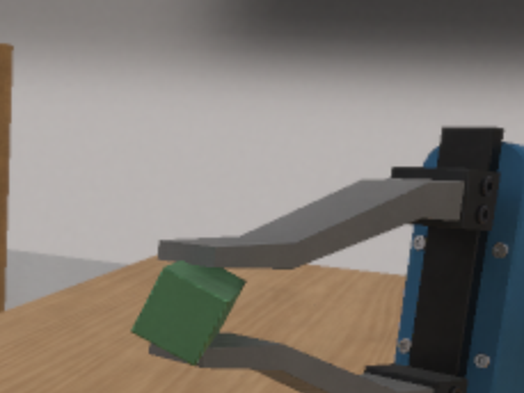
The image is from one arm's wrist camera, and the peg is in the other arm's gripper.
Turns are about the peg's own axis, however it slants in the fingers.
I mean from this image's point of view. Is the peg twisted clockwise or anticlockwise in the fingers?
clockwise
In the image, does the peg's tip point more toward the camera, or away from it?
toward
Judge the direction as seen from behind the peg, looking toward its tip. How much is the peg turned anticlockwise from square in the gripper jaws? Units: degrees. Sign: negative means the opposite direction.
22
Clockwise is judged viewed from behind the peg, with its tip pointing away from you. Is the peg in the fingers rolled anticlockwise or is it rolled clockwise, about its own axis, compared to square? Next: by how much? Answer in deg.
anticlockwise, 22 deg
